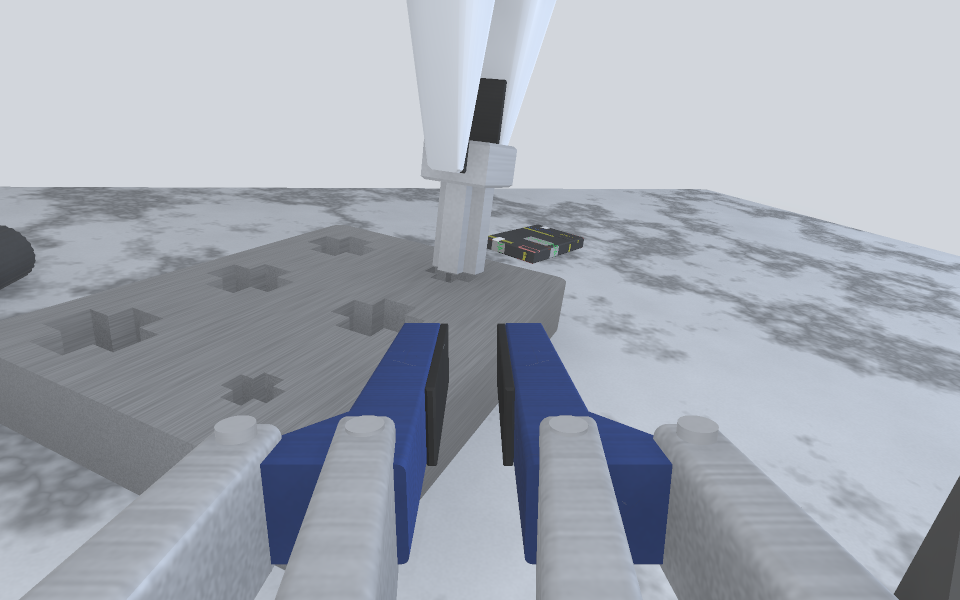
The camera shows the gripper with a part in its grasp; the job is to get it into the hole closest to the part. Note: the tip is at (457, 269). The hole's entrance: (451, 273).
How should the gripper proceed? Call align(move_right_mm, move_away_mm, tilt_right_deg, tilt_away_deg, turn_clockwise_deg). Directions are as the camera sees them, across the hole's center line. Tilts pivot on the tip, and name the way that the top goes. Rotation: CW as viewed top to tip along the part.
align(-2.2, -1.9, 0, -6, -2)
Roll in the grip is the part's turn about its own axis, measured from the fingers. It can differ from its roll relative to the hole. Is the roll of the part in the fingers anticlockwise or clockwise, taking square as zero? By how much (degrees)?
2° clockwise
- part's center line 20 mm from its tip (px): (463, 216)
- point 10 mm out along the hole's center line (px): (454, 248)
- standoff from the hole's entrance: 1.2 mm
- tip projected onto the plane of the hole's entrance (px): (457, 272)
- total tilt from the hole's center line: 6°
